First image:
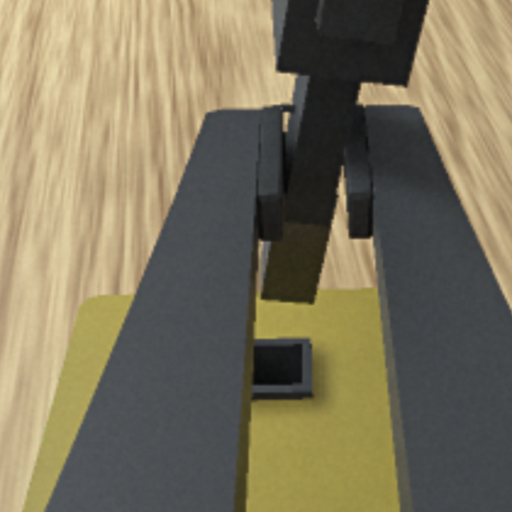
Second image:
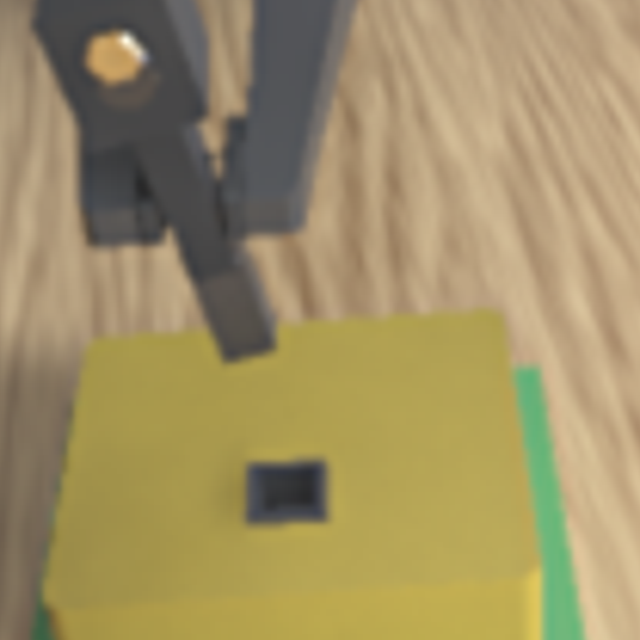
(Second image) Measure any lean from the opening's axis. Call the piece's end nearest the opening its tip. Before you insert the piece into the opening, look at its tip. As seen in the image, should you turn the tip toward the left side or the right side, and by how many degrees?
The left side, 11 degrees
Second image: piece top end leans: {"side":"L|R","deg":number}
{"side":"L","deg":11}
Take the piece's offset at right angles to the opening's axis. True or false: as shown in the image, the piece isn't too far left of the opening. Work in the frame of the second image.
False
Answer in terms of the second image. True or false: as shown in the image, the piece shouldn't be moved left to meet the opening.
True
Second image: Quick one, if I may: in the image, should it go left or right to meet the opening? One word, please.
right
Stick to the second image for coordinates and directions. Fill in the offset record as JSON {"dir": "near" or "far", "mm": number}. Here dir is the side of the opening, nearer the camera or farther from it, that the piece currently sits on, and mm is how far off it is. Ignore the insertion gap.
{"dir": "far", "mm": 5}
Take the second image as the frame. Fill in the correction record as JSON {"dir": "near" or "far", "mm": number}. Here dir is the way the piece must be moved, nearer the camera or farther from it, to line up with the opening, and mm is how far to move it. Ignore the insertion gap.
{"dir": "near", "mm": 5}
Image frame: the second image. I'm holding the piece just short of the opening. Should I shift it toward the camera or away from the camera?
I should shift it toward the camera.
